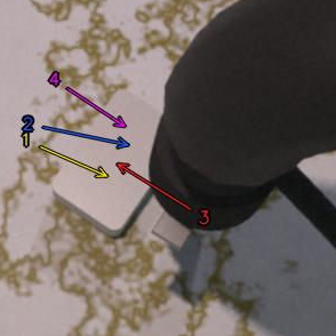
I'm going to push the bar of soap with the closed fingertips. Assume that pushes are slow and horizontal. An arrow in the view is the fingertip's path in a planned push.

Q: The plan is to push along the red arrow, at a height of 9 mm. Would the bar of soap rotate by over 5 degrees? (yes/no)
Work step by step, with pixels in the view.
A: The push goes from (190, 209) to (118, 164).
In the view, it goes mostly left.
The center of mass is at (118, 162).
The push's line passes through the center of mass.
Pushing left, through the center of mass, slides it with almost no turn.
Answer: no
